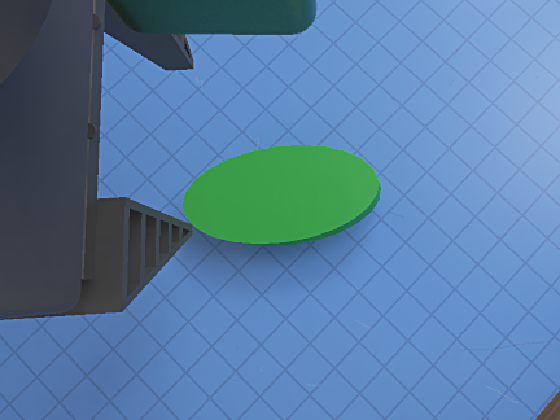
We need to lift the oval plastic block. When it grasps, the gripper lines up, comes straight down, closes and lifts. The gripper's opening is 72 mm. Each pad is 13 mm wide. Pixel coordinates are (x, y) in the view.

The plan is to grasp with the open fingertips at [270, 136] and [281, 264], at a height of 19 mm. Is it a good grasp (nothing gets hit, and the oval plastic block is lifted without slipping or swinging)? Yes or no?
Yes
